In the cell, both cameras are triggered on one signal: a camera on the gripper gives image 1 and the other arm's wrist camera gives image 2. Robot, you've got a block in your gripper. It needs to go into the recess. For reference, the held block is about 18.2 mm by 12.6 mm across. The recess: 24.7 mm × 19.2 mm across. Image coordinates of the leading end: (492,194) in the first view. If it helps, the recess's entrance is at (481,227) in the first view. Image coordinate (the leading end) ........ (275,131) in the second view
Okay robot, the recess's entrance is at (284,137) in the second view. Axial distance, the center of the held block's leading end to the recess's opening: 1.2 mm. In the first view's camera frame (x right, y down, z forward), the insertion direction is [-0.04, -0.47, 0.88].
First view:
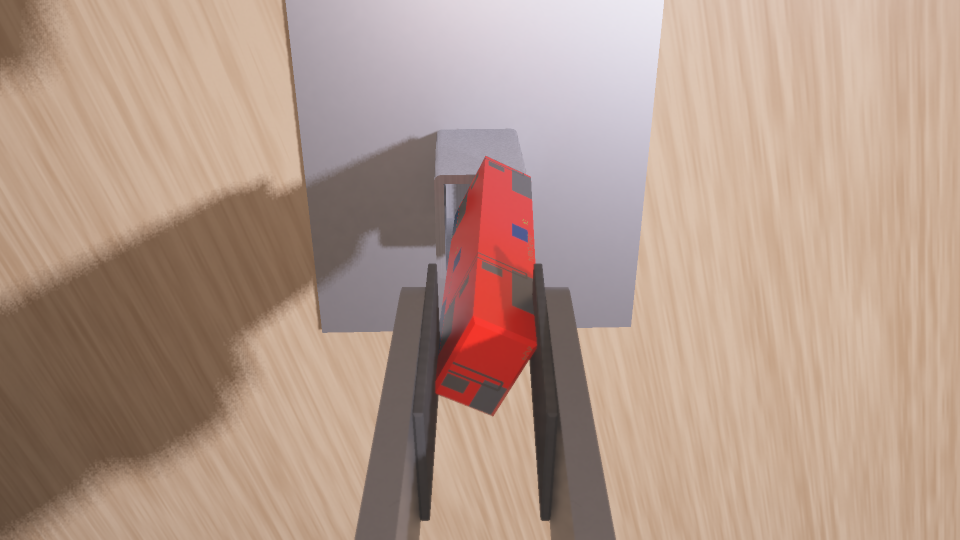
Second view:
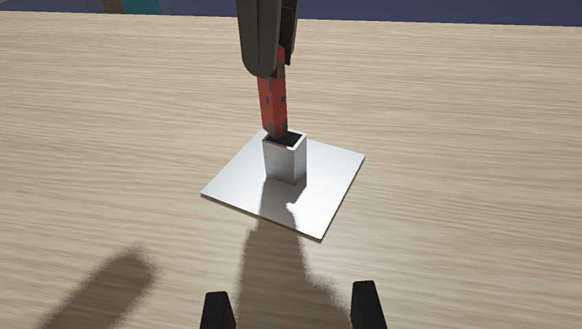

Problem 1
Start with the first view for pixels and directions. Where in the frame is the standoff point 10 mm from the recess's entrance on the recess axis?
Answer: (482,244)
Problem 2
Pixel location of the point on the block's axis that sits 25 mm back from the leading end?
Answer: (490,239)
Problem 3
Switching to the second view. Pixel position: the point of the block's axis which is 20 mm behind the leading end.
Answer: (273,111)
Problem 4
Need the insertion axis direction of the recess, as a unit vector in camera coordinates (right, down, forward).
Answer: [0.04, 0.75, 0.66]
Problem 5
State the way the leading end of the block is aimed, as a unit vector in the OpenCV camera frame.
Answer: [0.03, 0.70, 0.72]
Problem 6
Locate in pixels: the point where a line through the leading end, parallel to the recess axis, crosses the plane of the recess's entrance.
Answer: (275,132)
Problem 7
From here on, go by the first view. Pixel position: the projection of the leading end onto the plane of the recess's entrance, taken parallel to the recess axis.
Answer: (492,192)
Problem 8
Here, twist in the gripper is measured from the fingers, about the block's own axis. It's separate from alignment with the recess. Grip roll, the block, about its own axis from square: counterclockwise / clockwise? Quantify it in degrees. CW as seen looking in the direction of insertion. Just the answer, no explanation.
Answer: 26° clockwise
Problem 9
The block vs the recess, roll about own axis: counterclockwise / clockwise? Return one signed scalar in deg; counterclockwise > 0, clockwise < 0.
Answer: -26
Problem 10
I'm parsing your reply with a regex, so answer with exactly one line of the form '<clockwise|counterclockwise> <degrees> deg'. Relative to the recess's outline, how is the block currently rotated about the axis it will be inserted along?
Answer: clockwise 26 deg
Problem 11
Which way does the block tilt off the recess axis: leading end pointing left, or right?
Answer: Right
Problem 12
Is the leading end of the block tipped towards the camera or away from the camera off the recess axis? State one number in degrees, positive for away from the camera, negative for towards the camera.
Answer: -2
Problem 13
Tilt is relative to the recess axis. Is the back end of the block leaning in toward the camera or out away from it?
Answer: away
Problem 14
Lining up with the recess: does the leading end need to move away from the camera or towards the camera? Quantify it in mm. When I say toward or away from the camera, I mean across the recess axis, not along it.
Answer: 9 mm away
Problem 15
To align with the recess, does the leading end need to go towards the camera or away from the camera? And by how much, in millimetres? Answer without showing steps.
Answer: 9 mm away
